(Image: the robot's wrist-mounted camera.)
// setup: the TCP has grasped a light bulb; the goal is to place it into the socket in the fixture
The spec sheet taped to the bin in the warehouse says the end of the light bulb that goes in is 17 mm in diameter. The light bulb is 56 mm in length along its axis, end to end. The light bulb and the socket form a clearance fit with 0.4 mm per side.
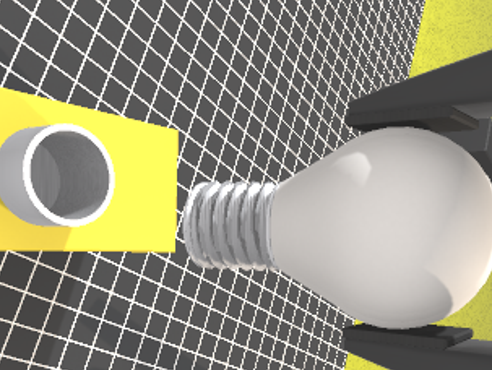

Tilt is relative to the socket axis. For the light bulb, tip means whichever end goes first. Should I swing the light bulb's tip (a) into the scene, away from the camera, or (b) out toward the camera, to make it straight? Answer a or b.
a

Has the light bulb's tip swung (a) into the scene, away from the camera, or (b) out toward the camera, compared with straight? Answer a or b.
b

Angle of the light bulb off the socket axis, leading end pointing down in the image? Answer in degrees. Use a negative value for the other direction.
-2

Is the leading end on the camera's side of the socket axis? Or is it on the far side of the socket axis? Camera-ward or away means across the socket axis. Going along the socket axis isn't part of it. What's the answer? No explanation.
far side

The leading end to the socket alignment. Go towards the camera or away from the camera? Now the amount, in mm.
towards, 8.0 mm
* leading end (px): (202, 225)
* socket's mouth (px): (72, 175)
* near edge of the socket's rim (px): (30, 174)
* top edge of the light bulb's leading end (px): (201, 184)
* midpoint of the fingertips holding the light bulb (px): (361, 228)
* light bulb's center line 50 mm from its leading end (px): (467, 230)
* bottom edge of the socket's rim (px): (75, 219)
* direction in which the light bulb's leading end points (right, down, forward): [-0.97, -0.03, 0.23]
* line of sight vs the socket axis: 35°
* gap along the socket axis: 27.1 mm
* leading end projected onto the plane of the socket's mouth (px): (108, 224)
